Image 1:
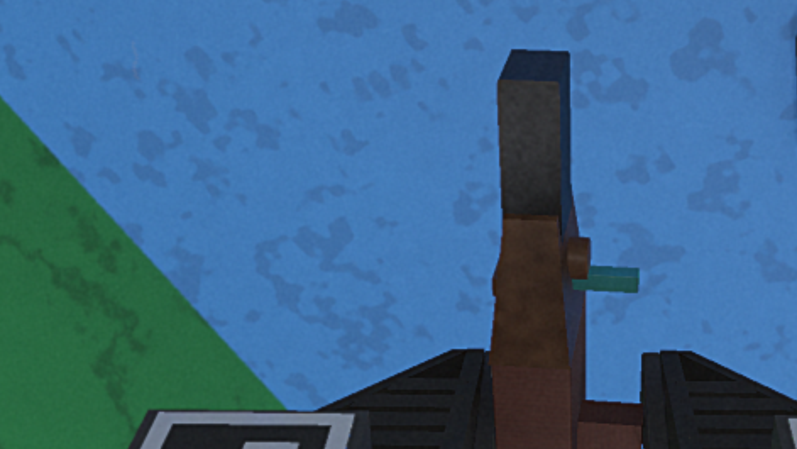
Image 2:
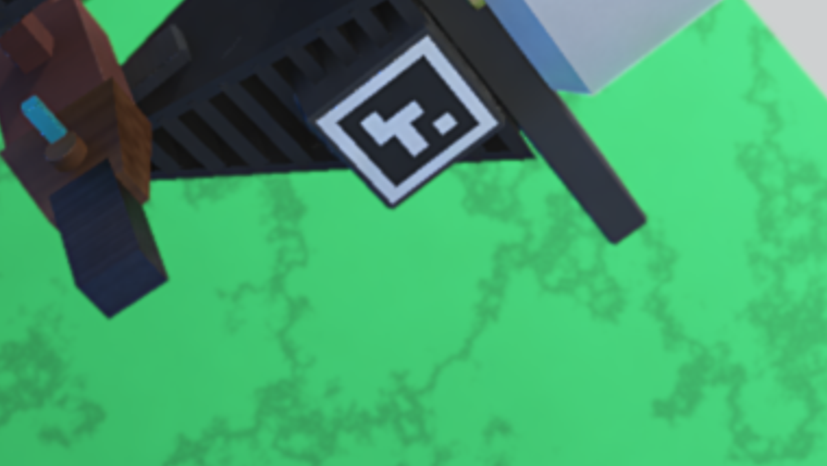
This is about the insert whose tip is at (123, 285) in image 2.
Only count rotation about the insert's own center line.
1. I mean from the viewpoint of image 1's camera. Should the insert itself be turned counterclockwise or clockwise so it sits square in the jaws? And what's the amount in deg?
counterclockwise, 6°
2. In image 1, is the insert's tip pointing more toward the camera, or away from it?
toward
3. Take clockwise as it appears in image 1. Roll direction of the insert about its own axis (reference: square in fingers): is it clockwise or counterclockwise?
clockwise
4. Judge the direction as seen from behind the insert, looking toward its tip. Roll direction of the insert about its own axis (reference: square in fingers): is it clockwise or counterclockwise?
counterclockwise
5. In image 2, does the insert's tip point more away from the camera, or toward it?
toward
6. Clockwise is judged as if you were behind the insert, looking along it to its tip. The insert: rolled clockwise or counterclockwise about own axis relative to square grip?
counterclockwise
